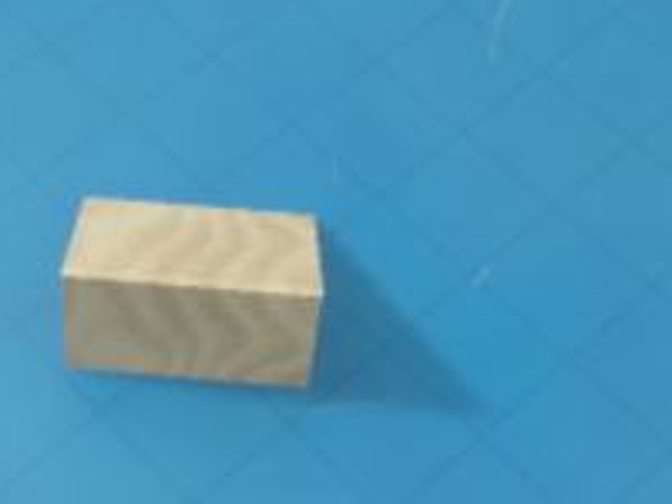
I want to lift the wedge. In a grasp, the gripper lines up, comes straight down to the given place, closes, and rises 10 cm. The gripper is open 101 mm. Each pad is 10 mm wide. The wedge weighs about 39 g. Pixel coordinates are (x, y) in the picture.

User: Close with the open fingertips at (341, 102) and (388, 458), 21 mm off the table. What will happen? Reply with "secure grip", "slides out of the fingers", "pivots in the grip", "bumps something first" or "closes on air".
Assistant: closes on air
